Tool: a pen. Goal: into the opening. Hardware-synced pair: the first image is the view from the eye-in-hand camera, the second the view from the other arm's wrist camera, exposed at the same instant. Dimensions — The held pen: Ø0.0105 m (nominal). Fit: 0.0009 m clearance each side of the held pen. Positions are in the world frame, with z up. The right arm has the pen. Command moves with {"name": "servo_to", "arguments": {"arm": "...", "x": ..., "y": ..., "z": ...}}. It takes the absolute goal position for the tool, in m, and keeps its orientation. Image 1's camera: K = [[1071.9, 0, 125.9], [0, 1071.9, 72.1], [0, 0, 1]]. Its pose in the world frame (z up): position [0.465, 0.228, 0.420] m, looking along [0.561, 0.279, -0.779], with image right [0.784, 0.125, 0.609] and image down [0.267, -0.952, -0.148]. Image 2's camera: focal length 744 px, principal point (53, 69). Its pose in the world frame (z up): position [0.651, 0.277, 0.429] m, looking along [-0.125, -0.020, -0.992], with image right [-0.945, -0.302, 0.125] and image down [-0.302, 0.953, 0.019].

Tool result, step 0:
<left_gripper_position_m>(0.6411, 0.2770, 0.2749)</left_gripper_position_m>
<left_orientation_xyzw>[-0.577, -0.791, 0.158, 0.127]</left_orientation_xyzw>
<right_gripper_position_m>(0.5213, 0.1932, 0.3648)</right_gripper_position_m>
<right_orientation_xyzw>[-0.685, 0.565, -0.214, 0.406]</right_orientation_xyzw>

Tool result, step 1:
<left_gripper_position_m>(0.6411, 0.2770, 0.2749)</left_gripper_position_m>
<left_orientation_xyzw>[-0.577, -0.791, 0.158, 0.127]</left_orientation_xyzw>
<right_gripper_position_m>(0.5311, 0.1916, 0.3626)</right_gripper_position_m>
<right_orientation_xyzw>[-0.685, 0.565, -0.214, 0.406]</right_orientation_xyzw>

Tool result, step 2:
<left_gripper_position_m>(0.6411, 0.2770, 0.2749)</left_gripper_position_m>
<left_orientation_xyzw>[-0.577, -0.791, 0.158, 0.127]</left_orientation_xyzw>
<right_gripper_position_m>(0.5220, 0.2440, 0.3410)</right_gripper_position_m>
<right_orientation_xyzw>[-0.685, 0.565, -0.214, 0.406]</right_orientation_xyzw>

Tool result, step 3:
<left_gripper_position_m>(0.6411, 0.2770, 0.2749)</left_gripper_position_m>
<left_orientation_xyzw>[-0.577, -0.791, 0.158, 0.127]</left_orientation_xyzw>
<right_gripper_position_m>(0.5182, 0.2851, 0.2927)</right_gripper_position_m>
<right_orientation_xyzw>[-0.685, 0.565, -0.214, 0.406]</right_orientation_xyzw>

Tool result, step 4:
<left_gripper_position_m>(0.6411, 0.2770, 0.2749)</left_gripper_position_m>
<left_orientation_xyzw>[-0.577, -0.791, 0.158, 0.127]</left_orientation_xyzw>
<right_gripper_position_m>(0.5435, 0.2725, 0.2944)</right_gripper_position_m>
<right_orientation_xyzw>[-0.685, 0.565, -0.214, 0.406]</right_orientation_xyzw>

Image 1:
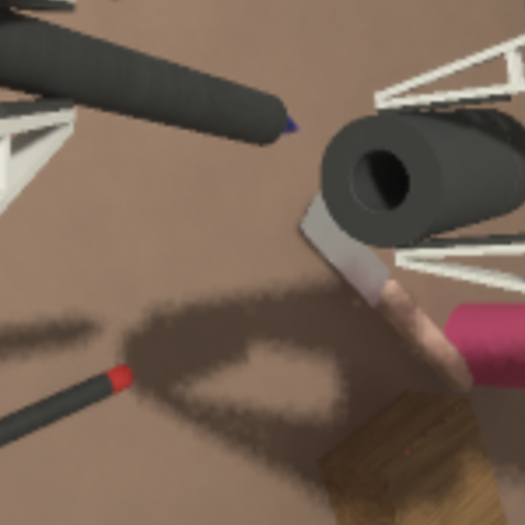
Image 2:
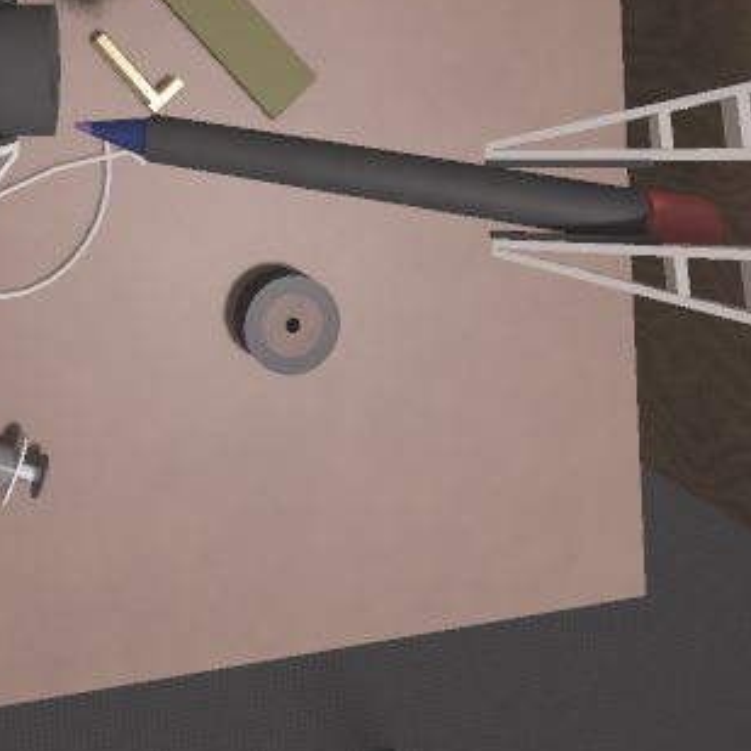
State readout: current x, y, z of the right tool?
(0.5435, 0.2725, 0.2944)
